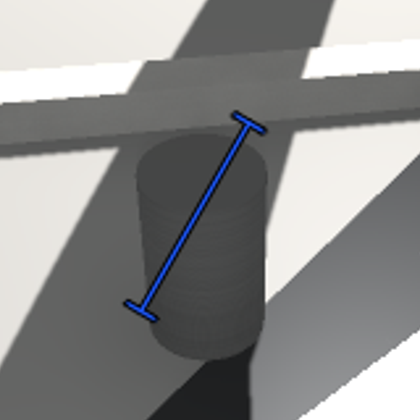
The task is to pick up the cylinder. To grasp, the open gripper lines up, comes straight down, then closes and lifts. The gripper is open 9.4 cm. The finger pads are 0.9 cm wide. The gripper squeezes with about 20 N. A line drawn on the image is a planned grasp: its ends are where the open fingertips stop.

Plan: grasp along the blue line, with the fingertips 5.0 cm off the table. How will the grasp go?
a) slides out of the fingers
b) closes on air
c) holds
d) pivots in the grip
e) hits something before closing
c
